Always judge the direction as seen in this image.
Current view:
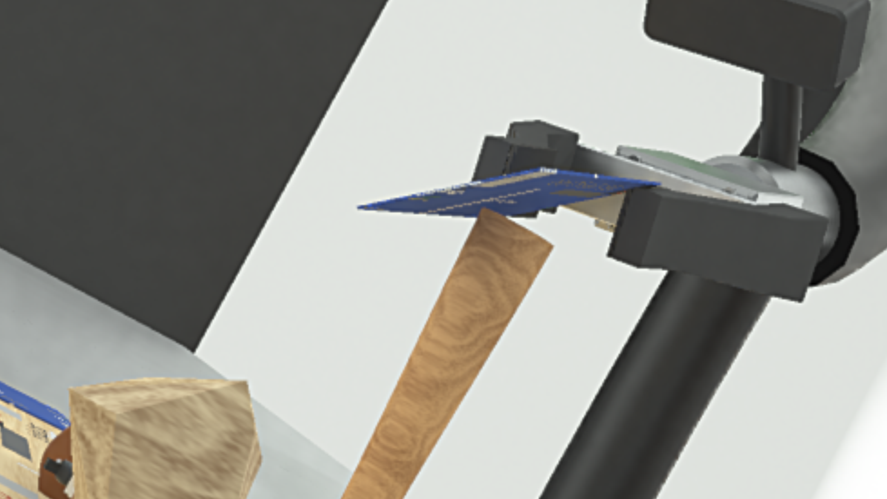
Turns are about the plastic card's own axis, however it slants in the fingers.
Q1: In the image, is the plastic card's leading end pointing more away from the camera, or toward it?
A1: toward
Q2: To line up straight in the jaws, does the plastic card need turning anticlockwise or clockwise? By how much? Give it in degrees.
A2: 29 deg clockwise
